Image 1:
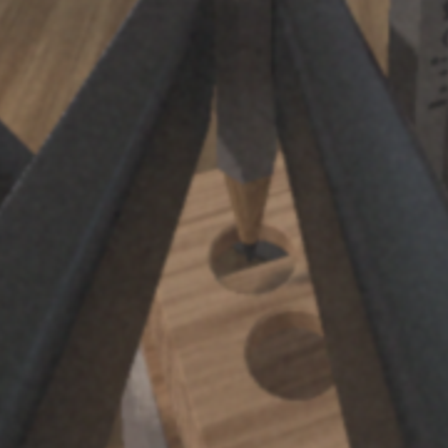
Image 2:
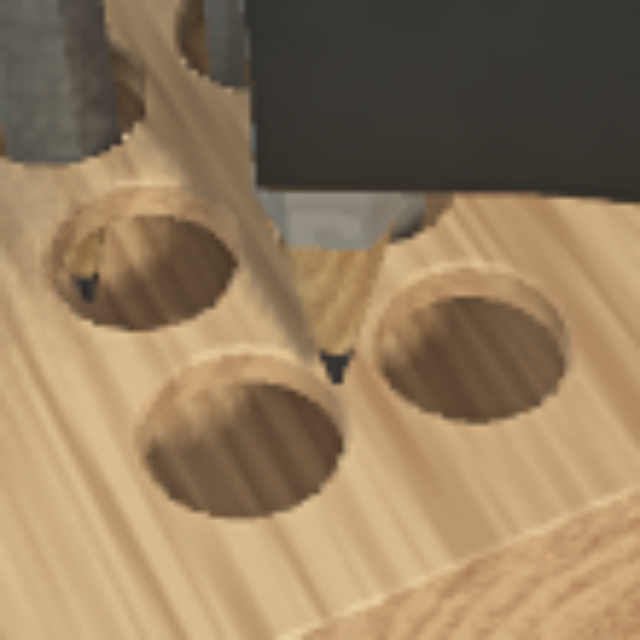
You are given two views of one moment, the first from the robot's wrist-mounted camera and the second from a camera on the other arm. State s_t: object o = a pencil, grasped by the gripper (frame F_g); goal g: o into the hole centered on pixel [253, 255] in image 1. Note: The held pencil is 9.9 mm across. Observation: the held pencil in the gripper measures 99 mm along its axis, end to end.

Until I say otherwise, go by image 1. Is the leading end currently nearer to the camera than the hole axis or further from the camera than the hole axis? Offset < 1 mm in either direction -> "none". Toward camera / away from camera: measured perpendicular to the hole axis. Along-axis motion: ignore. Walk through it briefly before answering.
Image 1: leading end at [250, 260], hole at [253, 255]
Image 2: leading end at [336, 378], hole at [243, 429]
Let g be the gap along the axis, d the offset away from image 1's camera, and s the offset to the right in image 1
s ≈ -0.6 mm
In image 1 it looks -0.7 mm out along the axis: 0.7 g + 0.71 d = -0.7
In image 2 it looks 6.7 mm across the axis (right is positive): -1.0 d - 0.02 s = 6.7
Solving: g = 5.8 mm, d = -6.7 mm
So: nearer

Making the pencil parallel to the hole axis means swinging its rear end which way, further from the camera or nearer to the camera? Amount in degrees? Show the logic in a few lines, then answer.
If it were straight, the pencil would be seen about 45° from end-on
It's seen about 45° from end-on
Its rear end leans 45 - 45 = 0°
So: 0°

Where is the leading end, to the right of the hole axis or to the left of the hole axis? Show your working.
Leading end at [250, 260], hole at [253, 255]
Gap along the axis ≈ 5.8 mm
Pushed straight in, it lands at [250, 289]
Its miss has a component of 3.9 px to the left
Scale that way ≈ 6.04 px/mm
Offset = 3.9 / 6.04 = 0.6 mm
So: left
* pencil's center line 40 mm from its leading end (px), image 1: [245, 41]
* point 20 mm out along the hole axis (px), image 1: [253, 155]
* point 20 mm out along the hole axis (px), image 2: [228, 247]
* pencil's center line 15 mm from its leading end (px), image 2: [334, 239]
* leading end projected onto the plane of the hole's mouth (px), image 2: [337, 427]
